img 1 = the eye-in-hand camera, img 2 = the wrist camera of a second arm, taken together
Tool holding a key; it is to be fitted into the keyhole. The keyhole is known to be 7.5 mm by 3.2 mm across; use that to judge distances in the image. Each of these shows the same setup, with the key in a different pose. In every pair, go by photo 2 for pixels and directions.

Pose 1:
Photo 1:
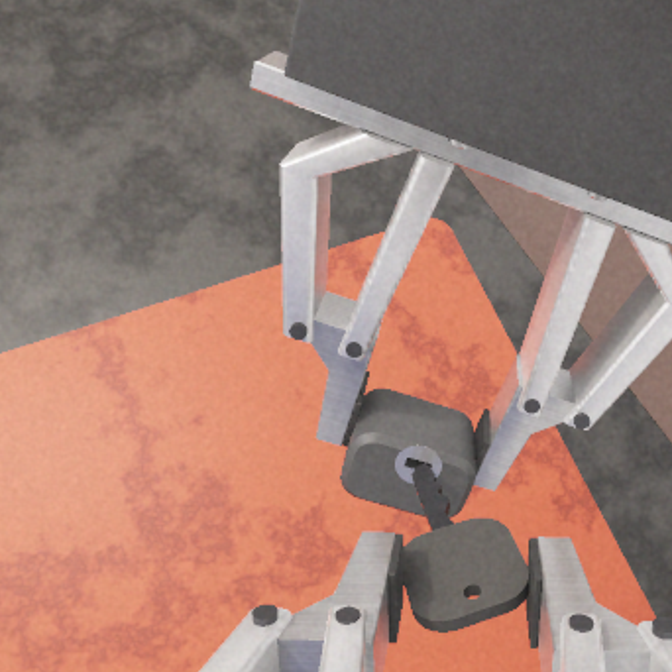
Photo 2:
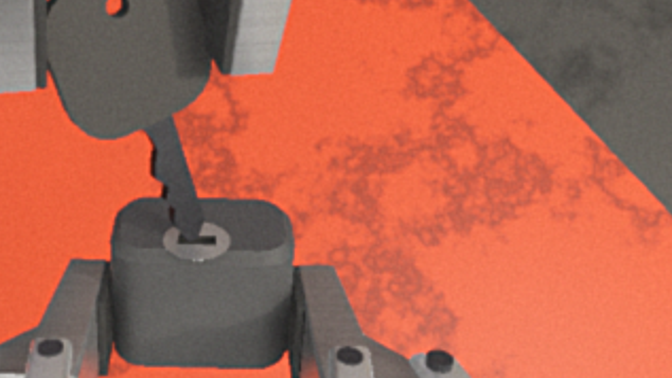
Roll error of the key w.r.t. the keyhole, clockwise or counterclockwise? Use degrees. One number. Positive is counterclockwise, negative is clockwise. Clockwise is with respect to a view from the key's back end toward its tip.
29
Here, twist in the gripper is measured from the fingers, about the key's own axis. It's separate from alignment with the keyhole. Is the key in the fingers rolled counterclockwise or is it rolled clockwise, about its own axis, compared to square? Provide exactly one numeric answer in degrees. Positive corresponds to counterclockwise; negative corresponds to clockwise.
10
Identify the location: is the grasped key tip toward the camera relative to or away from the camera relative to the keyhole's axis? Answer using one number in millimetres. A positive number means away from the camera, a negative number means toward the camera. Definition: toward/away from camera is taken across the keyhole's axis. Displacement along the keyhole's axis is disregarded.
0.3

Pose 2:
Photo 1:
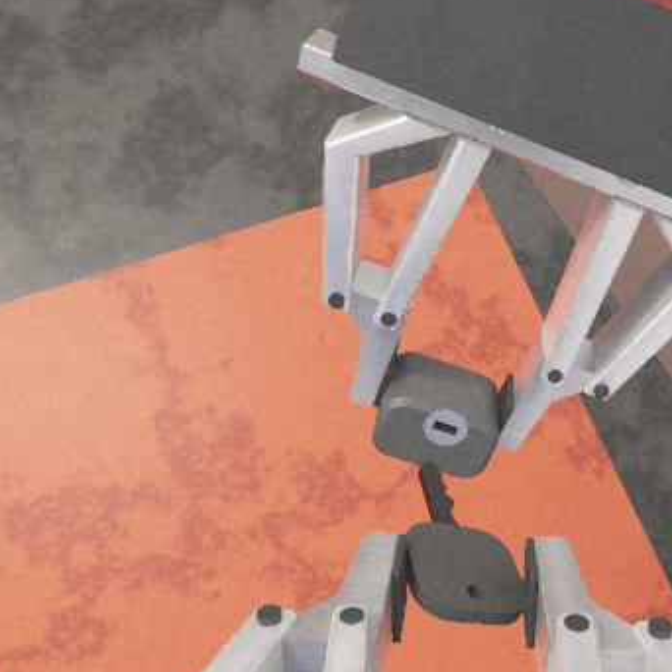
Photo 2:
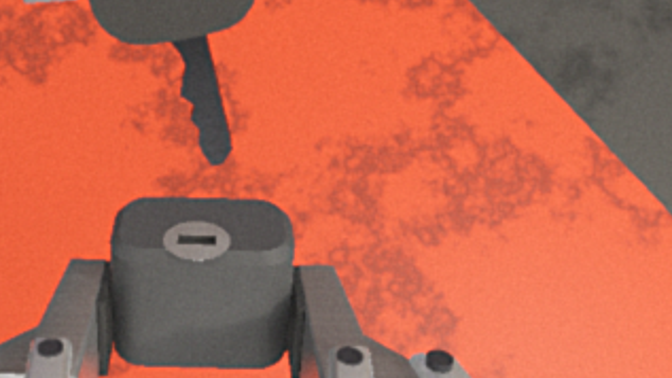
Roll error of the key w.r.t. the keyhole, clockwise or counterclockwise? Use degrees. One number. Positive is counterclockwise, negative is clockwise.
-1
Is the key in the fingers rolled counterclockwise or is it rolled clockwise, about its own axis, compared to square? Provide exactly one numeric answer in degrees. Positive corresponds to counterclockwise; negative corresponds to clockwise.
-21
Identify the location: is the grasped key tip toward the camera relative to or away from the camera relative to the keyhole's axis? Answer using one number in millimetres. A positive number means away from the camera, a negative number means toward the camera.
2.3

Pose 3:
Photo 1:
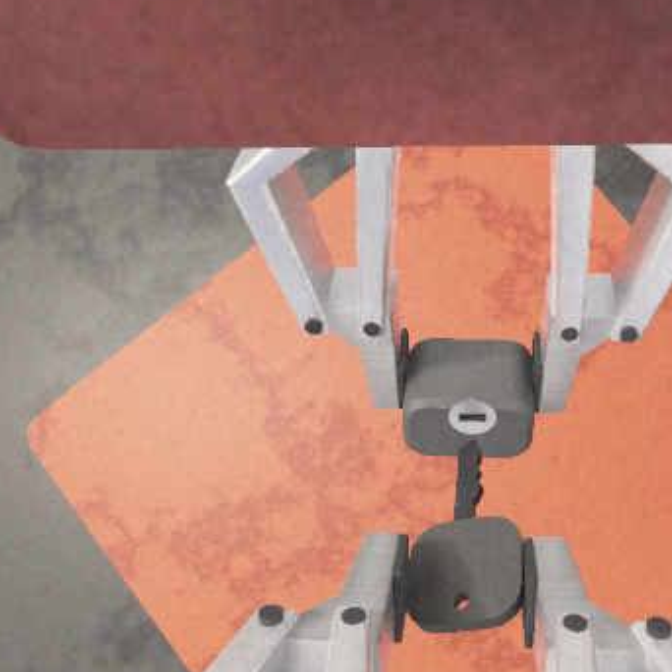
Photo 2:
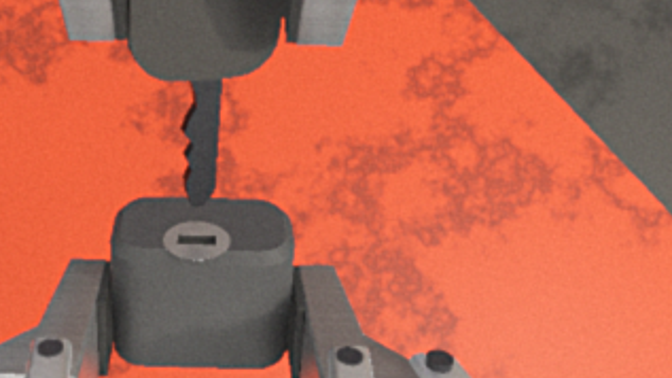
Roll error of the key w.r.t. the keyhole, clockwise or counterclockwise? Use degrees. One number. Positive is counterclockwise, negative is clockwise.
18
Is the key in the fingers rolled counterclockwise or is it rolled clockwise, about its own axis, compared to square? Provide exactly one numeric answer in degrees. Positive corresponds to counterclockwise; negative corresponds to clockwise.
18
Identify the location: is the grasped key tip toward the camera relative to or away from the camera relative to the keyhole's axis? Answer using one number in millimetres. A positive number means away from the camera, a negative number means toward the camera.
4.2

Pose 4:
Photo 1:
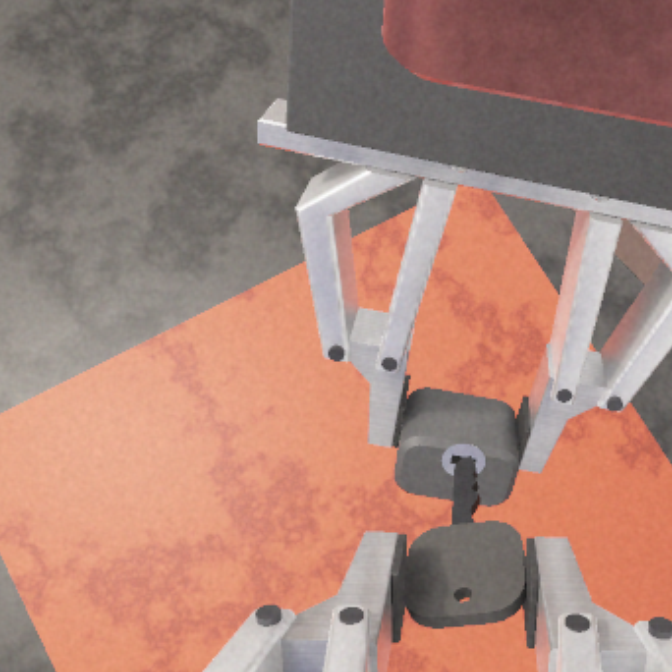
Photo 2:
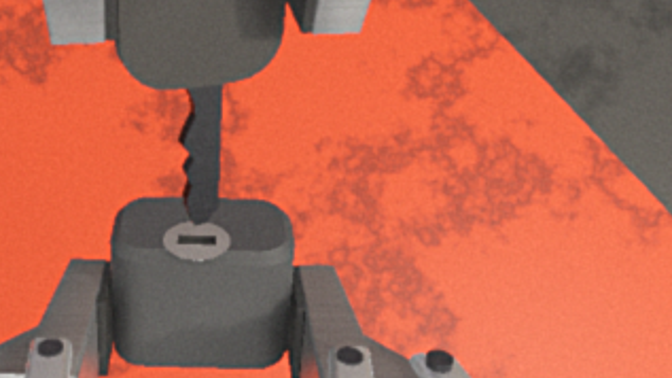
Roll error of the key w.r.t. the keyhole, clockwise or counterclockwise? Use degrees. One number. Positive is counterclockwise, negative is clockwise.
21
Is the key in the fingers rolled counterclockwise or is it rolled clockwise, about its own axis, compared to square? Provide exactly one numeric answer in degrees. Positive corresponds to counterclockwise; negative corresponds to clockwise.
11
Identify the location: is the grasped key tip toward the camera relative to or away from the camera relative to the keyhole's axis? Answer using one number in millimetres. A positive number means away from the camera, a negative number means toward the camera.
-8.5

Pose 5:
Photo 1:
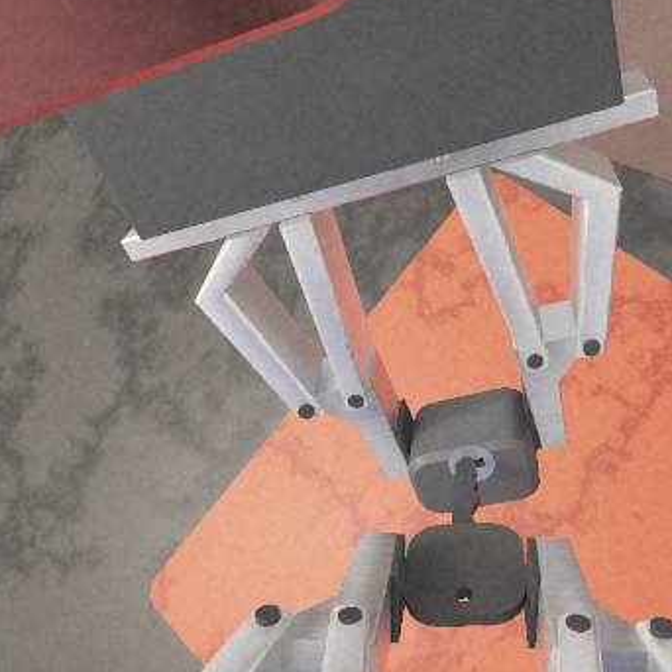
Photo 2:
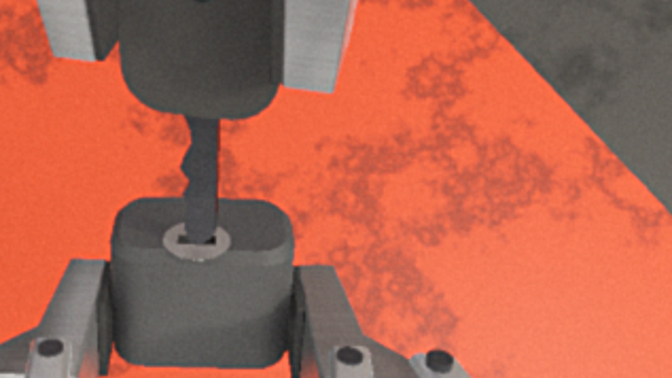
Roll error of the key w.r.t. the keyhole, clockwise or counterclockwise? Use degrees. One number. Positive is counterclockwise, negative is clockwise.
-12
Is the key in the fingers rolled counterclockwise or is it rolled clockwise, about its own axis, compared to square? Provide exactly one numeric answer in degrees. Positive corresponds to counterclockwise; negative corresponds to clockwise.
5
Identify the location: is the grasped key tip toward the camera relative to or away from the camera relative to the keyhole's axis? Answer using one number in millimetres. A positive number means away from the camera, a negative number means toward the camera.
-3.2

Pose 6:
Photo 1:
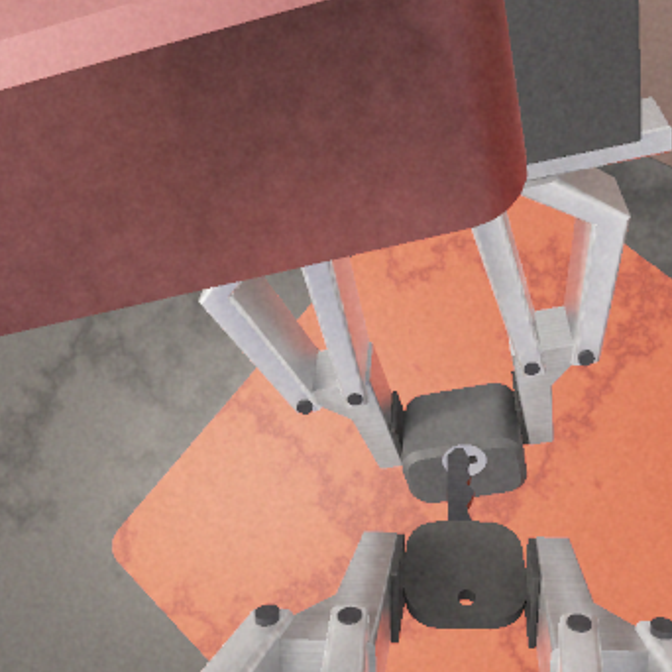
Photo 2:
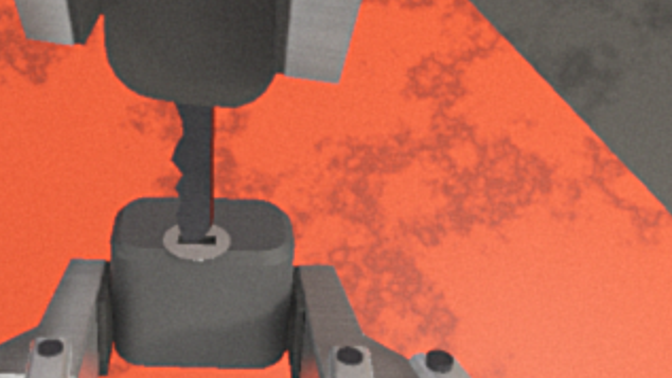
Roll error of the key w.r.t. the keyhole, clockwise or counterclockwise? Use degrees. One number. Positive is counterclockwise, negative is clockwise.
-15
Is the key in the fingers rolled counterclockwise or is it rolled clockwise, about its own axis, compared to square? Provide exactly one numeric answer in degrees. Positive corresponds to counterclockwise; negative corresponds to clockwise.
-2
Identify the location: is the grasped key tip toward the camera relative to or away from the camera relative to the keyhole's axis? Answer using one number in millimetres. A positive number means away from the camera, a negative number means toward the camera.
-11.8
